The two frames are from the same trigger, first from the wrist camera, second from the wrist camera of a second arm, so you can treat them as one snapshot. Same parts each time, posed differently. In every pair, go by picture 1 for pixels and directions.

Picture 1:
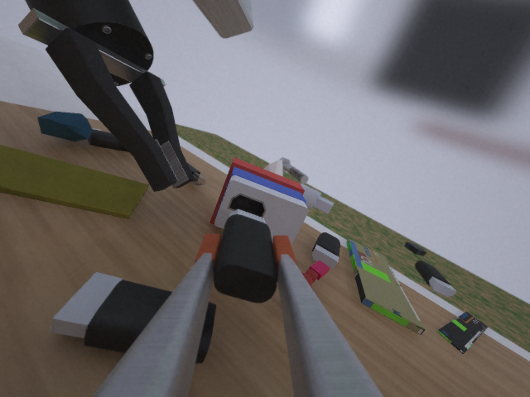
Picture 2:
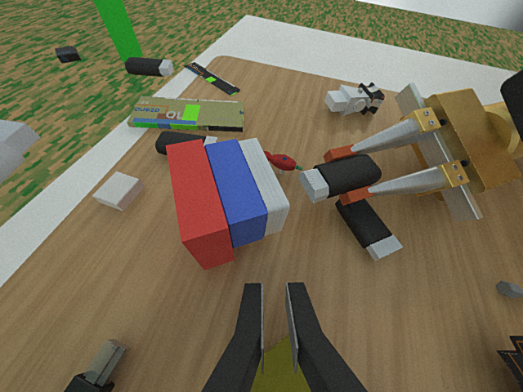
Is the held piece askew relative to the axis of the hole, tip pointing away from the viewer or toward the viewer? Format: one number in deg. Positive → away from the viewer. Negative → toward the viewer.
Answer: 0
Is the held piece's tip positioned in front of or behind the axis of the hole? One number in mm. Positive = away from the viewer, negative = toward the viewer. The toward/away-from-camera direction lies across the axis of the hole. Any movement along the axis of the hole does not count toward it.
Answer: 0.0
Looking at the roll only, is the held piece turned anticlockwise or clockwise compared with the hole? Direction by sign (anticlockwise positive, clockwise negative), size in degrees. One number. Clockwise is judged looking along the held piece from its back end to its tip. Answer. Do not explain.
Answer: 0
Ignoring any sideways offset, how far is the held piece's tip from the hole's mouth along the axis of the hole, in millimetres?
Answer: 22.0 mm

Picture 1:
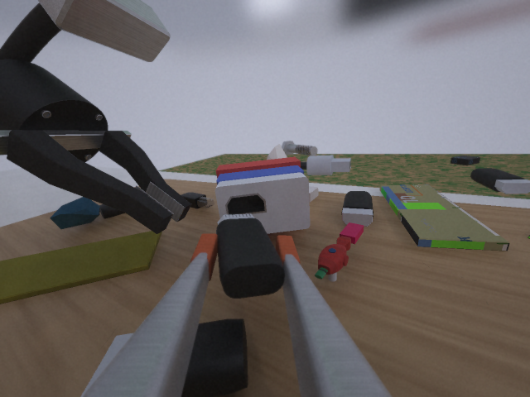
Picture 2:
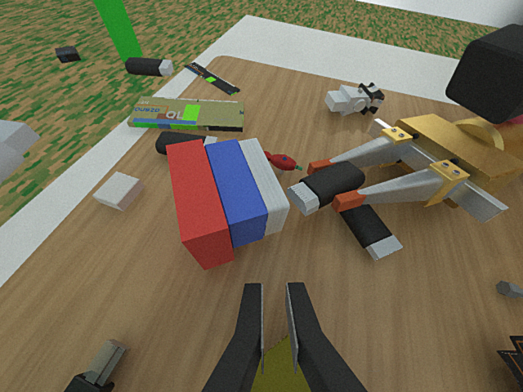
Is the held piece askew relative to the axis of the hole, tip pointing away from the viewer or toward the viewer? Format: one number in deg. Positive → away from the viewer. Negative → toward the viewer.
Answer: 2
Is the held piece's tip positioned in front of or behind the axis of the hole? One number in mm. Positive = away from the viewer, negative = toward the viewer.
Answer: 5.9
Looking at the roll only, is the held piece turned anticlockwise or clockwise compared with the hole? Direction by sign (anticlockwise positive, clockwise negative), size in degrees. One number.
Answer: -9
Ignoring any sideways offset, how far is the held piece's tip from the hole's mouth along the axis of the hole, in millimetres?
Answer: 13.0 mm

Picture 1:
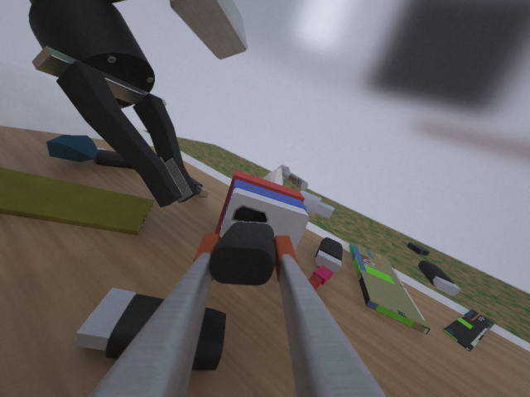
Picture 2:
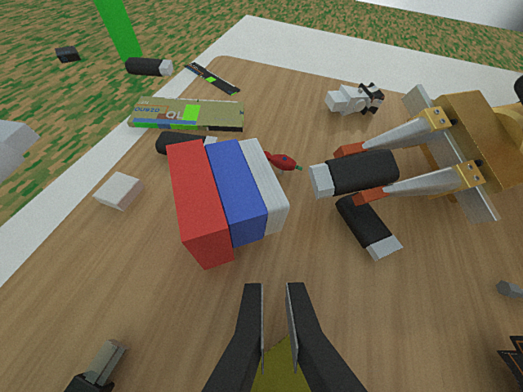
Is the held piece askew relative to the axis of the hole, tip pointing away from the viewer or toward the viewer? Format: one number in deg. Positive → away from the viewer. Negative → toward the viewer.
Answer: 13
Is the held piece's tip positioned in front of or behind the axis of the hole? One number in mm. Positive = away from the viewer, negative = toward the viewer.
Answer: -2.5
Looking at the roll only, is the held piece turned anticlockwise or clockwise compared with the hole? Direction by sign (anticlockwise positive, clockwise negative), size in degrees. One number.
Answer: 17
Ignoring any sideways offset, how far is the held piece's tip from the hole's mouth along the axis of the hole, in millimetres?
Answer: 25.9 mm
